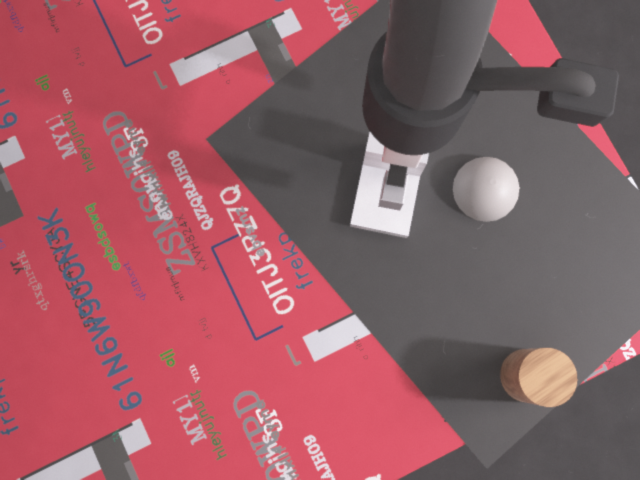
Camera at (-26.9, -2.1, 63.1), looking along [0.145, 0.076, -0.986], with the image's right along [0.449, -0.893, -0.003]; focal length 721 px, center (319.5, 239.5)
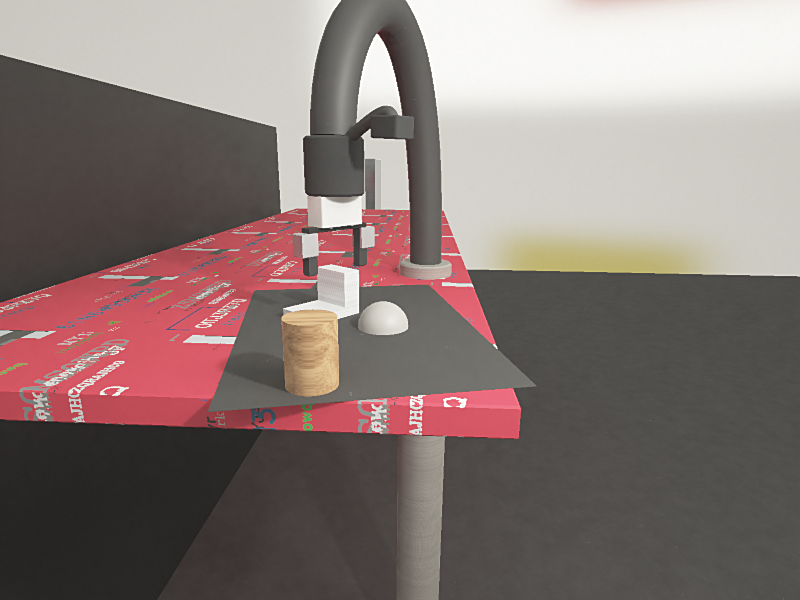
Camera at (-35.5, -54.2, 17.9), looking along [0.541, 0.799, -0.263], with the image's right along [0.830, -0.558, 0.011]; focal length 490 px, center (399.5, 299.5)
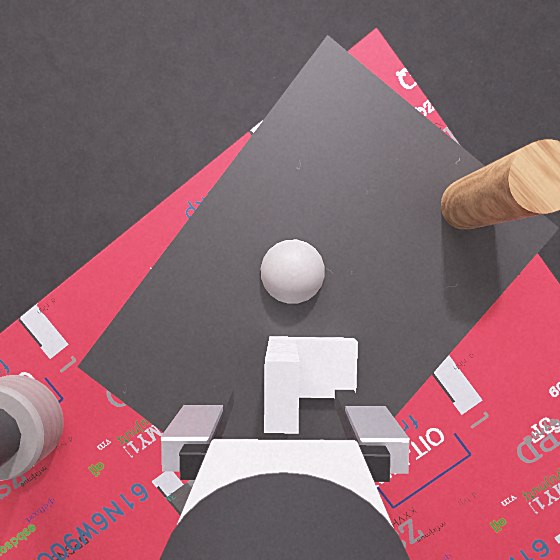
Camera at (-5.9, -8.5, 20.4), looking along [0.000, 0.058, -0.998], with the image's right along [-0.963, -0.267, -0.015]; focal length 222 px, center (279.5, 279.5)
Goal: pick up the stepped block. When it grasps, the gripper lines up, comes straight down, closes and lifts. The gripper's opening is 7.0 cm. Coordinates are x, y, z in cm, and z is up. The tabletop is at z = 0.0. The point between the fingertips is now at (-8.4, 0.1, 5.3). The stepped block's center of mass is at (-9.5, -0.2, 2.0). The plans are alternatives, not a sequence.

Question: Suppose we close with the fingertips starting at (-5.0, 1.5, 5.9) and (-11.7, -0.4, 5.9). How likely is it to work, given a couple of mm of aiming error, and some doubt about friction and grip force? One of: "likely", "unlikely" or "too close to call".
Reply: unlikely

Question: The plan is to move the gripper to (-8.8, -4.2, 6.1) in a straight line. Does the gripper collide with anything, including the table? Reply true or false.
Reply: false

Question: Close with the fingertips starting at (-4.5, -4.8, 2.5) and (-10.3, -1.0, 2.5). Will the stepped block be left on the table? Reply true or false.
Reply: true
